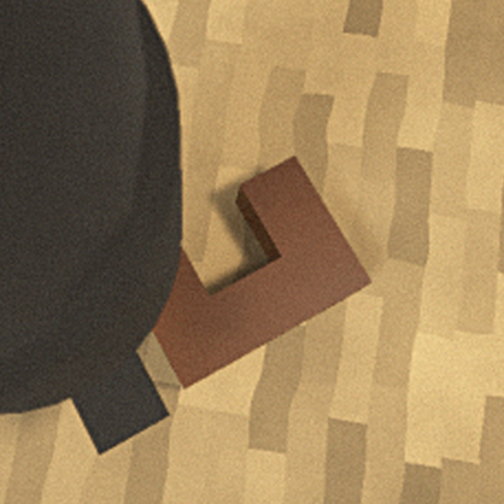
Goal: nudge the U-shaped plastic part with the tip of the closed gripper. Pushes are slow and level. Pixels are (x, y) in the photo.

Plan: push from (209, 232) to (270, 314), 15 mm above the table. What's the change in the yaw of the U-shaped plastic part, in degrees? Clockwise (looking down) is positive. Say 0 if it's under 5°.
0
